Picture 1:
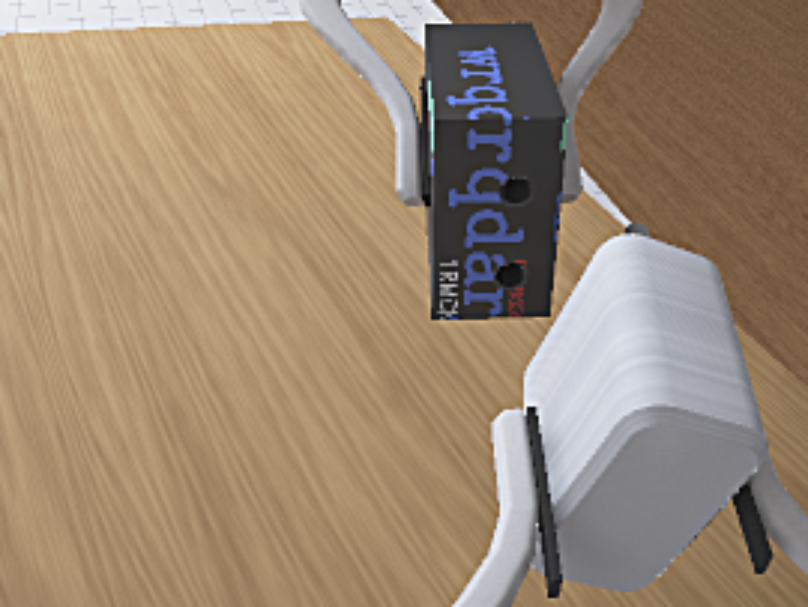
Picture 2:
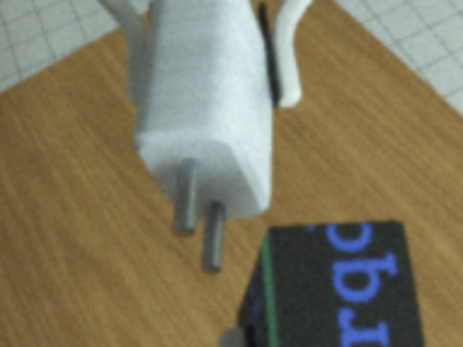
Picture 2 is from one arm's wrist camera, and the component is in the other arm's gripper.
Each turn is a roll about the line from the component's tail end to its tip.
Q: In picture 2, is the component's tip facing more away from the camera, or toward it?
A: toward

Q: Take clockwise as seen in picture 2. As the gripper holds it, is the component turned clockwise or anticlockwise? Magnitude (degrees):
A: anticlockwise, 21°

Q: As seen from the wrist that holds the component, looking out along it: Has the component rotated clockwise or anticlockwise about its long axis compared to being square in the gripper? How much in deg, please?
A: clockwise, 21°

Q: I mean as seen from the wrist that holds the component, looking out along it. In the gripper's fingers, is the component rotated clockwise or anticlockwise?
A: clockwise

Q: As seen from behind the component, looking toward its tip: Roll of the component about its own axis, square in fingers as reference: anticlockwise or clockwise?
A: clockwise

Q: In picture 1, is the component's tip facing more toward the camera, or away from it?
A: away
